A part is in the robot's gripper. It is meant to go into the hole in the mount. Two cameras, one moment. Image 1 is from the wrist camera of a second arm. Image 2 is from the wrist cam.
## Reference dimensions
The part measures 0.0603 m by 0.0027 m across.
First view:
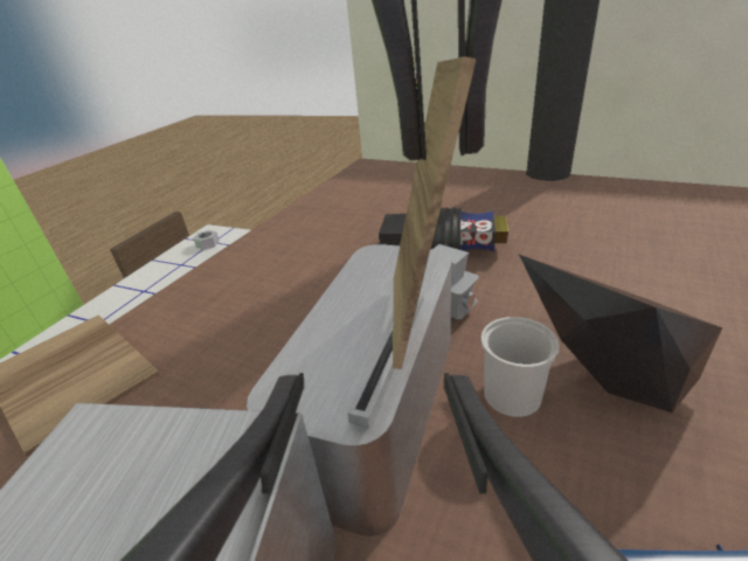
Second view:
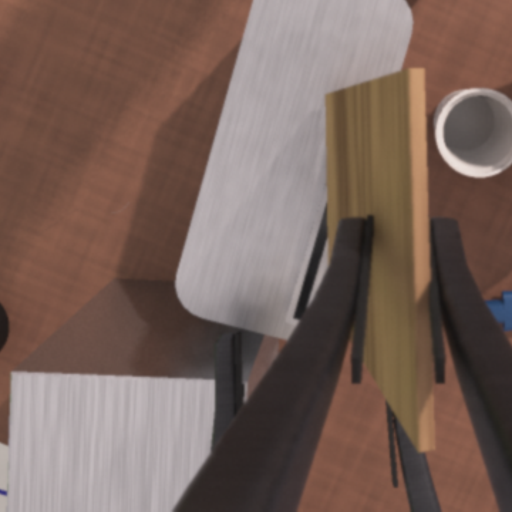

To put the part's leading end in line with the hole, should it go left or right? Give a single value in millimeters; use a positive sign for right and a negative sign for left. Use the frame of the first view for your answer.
-3
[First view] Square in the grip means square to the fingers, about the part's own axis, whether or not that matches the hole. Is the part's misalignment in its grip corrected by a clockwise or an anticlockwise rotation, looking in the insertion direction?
Clockwise
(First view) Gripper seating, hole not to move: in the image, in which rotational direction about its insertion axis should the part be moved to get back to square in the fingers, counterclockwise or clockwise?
Clockwise
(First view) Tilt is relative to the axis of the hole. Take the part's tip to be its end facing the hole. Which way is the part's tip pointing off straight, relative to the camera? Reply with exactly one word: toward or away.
toward
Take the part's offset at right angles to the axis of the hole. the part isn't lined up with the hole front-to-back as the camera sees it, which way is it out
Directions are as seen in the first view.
back, away from the camera
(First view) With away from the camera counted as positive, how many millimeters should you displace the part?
-9 mm
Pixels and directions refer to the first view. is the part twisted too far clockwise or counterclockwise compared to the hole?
counterclockwise
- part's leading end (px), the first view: [396, 315]
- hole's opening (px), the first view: [391, 341]
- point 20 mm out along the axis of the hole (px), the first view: [387, 293]
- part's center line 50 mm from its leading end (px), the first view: [427, 175]
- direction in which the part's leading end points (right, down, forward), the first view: [-0.16, 0.88, 0.44]
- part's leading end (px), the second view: [331, 198]
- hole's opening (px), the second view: [325, 223]
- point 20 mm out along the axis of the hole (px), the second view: [320, 245]
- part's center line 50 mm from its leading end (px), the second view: [373, 225]
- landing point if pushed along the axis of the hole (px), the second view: [332, 194]
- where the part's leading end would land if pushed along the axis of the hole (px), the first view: [397, 325]
